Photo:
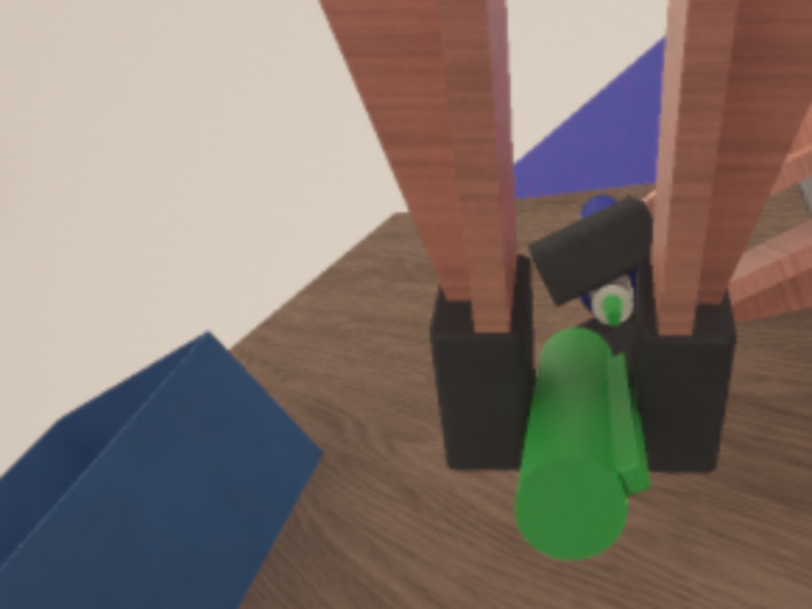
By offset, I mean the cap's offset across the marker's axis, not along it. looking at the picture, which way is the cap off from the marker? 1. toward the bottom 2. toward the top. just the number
1
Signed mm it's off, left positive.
6.0 mm
